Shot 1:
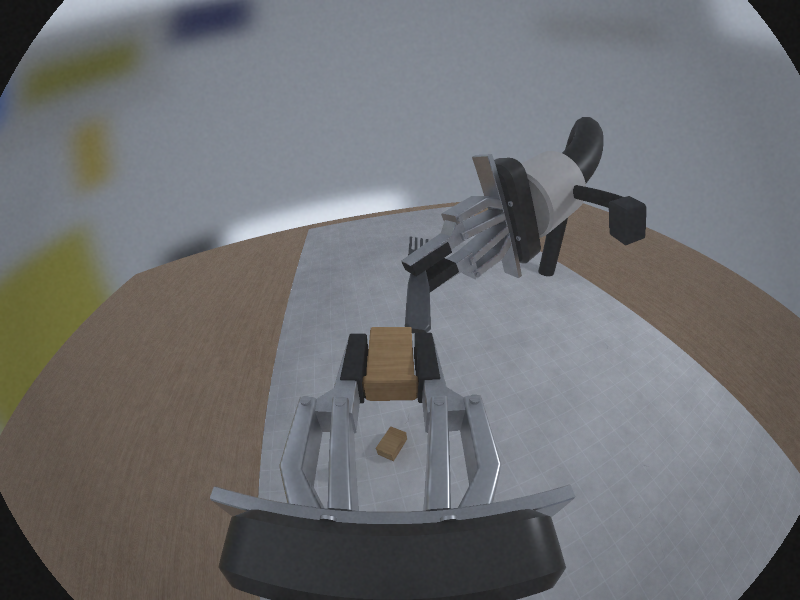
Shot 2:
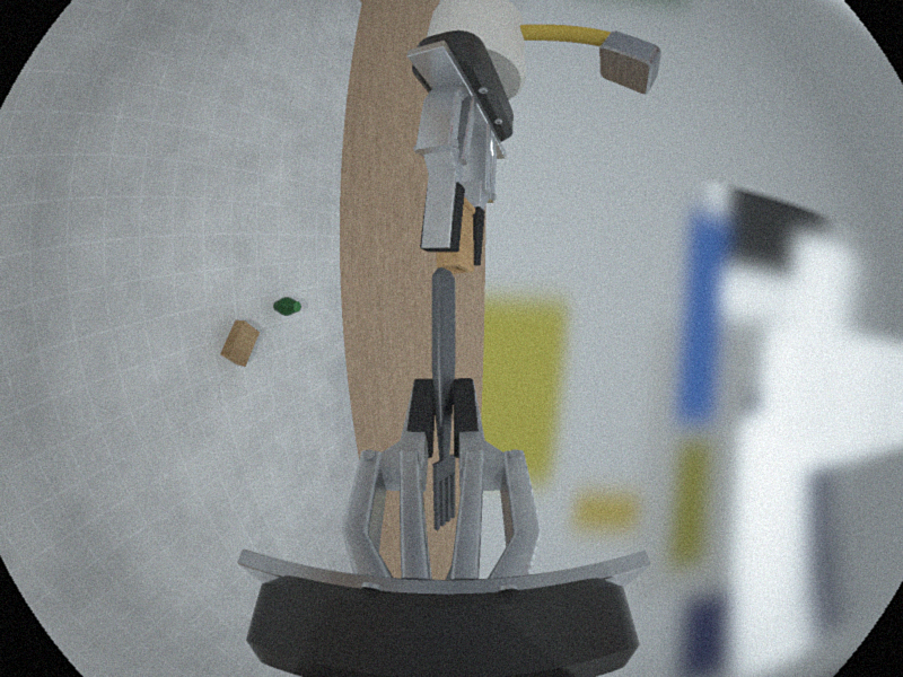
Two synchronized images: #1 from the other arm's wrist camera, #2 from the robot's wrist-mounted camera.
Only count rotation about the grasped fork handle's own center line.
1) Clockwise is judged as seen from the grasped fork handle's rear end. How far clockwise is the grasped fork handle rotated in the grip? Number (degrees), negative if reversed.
-30
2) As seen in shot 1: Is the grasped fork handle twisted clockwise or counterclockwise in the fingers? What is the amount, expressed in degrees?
Clockwise, 30°
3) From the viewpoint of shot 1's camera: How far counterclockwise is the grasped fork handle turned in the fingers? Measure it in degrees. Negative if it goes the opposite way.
-30
